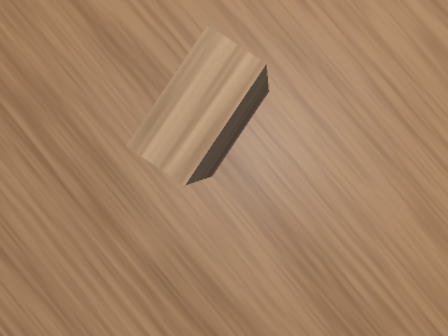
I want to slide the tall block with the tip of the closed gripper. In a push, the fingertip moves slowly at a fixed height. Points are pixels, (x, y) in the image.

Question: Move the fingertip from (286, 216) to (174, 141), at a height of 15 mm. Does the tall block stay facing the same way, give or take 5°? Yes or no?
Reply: No
